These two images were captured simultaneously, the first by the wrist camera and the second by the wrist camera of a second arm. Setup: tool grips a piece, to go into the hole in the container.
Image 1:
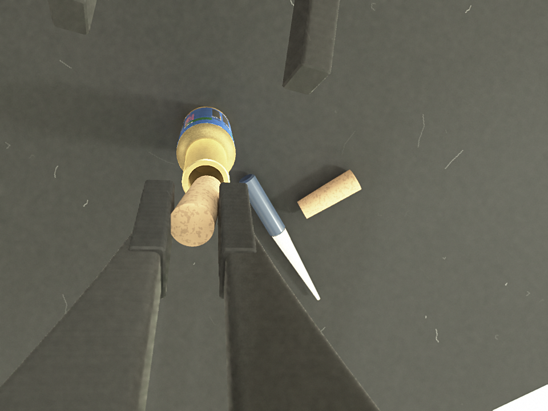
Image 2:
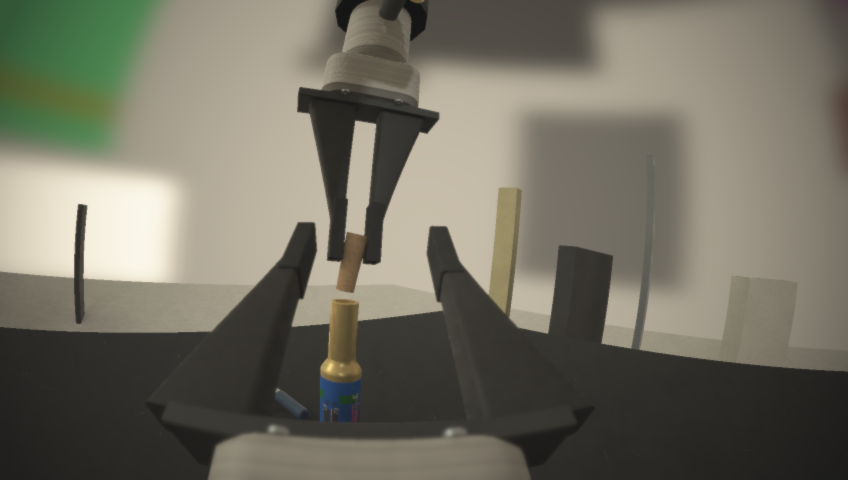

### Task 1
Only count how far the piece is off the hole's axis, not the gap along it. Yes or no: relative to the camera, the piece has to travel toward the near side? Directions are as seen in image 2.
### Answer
Yes
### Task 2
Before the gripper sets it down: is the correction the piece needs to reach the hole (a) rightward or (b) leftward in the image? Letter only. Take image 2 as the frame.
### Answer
a
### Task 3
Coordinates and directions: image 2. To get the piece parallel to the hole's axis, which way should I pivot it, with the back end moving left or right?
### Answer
Left
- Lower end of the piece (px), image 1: [207, 190]
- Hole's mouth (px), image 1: [205, 182]
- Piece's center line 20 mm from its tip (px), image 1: [198, 210]
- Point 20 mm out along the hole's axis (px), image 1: [205, 201]
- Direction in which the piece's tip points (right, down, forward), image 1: [0.00, -0.31, 0.95]
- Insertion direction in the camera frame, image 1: [-0.12, -0.33, 0.94]
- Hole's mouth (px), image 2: [345, 301]
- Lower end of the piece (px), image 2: [344, 290]
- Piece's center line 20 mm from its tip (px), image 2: [352, 256]
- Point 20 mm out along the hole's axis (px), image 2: [347, 266]
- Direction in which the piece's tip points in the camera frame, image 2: [-0.22, 0.97, -0.04]
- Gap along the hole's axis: 6.1 mm
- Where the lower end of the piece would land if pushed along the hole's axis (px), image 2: [344, 300]
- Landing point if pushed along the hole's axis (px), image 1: [207, 185]
